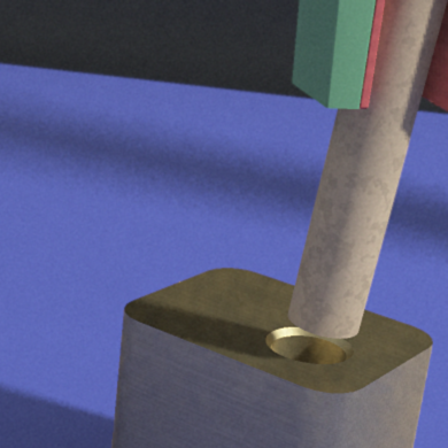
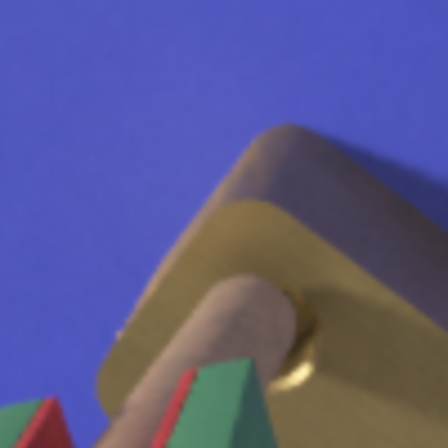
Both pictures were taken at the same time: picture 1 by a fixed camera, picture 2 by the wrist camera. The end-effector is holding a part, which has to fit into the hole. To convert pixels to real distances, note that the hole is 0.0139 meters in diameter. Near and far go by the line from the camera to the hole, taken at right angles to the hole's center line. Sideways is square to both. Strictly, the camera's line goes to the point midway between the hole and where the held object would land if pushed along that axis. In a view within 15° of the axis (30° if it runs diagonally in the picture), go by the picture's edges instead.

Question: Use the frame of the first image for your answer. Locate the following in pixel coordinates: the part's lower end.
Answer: (323, 322)

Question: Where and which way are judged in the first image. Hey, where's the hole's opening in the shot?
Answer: (309, 345)

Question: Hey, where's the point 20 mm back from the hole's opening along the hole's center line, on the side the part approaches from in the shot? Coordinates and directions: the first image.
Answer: (324, 243)

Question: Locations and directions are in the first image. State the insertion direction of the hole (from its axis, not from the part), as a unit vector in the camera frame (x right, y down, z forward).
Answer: [-0.07, 0.93, 0.36]

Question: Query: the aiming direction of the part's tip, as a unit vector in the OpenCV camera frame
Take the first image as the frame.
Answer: [-0.15, 0.91, 0.39]

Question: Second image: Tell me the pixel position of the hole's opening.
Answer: (263, 337)

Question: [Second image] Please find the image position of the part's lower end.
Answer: (248, 322)

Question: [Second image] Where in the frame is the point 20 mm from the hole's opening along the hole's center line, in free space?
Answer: (242, 400)

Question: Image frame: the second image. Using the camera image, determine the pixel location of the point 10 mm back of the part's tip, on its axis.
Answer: (229, 350)

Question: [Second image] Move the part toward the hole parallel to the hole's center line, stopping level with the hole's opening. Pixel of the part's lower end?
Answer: (255, 303)

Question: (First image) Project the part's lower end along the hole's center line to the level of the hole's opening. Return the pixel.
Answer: (317, 357)

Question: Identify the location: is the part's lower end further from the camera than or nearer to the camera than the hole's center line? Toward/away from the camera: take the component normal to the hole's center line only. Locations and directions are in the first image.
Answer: nearer

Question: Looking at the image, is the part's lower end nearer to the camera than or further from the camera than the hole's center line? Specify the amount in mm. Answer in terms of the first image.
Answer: nearer, 4.8 mm

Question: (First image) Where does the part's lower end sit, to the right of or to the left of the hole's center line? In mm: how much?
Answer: right, 1.8 mm

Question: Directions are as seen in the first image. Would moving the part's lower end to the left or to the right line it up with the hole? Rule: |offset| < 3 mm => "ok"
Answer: ok

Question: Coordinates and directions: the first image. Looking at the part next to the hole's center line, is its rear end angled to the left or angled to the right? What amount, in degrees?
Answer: right, 5°

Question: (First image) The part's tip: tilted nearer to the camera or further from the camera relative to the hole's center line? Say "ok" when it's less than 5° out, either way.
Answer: ok

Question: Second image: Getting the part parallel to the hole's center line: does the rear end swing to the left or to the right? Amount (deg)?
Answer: right, 5°

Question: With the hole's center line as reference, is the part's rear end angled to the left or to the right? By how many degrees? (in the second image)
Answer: left, 5°
